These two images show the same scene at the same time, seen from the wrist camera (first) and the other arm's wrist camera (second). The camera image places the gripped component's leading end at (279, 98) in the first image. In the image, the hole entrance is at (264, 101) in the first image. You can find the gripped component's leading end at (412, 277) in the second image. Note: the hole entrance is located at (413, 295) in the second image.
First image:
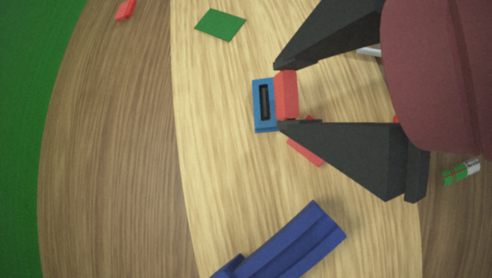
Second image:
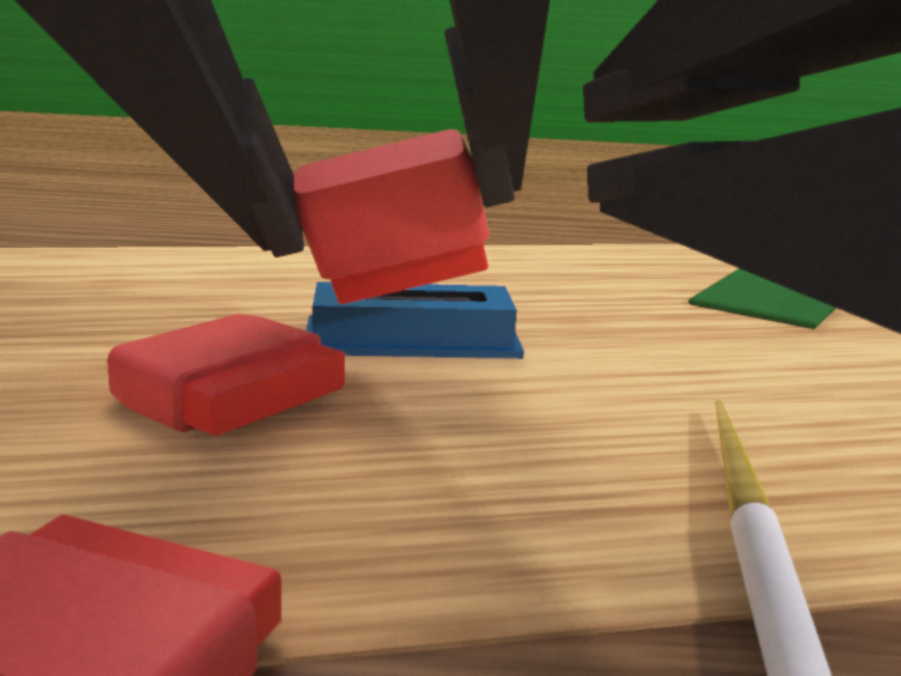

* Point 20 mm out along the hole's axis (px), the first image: (260, 93)
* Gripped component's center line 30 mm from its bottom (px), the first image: (291, 93)
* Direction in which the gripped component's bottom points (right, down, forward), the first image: [-0.14, -0.08, 0.99]
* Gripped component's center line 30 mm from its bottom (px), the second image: (377, 161)
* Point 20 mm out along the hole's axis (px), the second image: (416, 211)
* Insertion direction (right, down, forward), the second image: [-0.05, 0.95, 0.32]
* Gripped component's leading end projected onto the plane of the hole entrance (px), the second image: (411, 312)
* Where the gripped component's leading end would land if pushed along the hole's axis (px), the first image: (280, 101)
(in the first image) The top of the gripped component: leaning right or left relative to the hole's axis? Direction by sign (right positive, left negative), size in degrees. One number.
16
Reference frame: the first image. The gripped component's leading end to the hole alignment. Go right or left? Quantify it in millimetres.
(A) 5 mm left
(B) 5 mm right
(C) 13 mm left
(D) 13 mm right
C
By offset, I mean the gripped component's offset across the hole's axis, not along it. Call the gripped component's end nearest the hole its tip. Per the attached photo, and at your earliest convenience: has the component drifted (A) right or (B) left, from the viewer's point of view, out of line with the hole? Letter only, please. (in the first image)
A
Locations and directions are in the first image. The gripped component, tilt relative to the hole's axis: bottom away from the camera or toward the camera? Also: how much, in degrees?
Away, 23°
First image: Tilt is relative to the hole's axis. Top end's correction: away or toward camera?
away
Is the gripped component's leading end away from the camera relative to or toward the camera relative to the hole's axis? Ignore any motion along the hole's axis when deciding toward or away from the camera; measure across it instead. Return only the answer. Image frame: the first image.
Toward
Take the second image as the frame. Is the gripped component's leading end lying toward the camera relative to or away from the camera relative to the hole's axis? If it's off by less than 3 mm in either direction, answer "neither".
Toward
